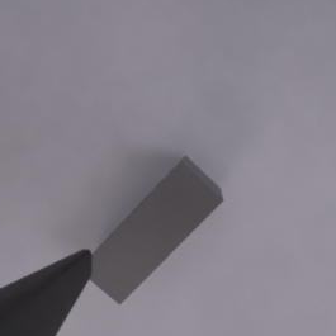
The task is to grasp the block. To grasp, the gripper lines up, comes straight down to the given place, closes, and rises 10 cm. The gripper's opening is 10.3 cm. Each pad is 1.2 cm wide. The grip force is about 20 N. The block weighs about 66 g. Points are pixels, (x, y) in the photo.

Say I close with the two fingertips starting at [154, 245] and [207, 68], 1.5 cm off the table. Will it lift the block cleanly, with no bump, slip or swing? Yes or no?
No
